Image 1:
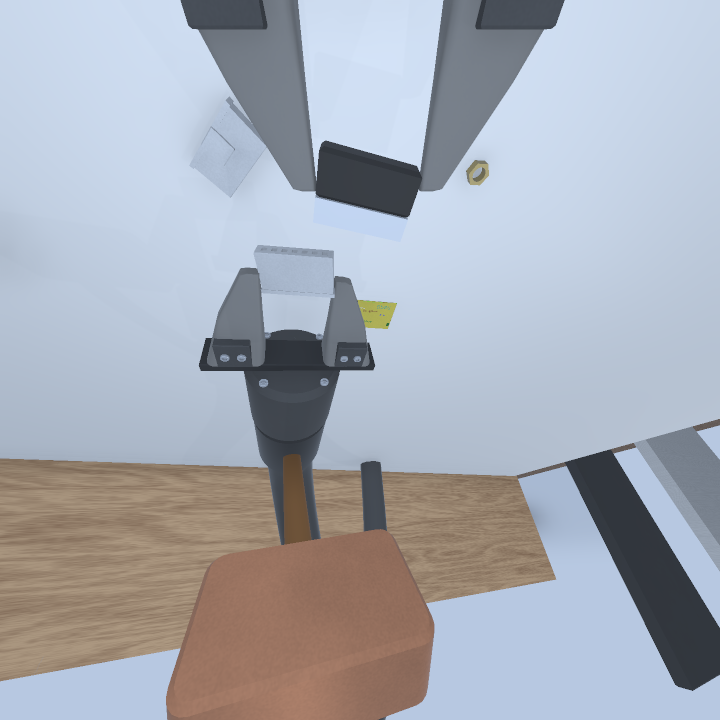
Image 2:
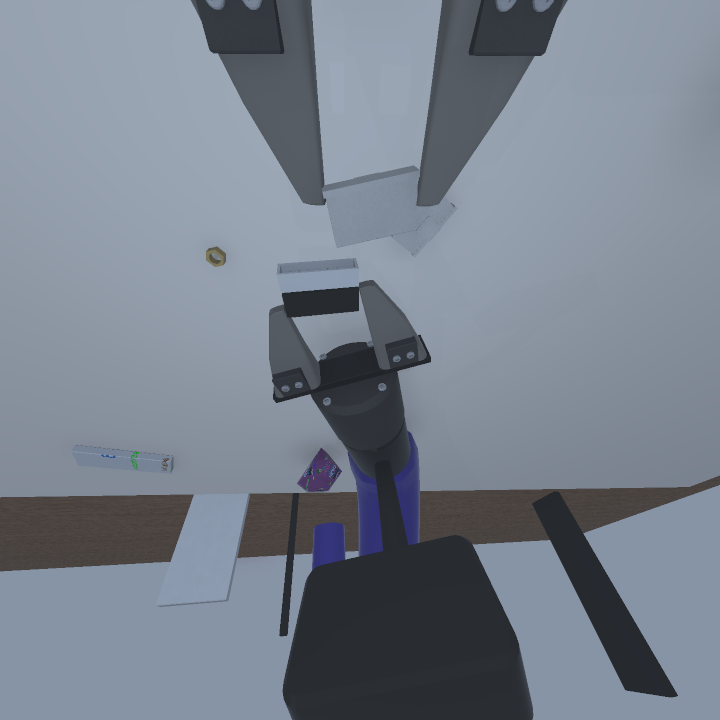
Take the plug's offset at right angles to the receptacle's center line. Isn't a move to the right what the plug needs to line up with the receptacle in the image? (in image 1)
Yes

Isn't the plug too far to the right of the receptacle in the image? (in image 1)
No

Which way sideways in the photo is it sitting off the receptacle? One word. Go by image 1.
left

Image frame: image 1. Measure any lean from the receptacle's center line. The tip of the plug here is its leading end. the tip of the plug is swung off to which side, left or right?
left

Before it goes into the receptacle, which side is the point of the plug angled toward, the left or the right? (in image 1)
It's angled toward the left.

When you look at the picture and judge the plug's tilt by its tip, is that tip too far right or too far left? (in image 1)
The tip is too far left.

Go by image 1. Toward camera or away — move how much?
4.3 mm away from the camera.

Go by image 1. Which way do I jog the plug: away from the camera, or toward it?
away
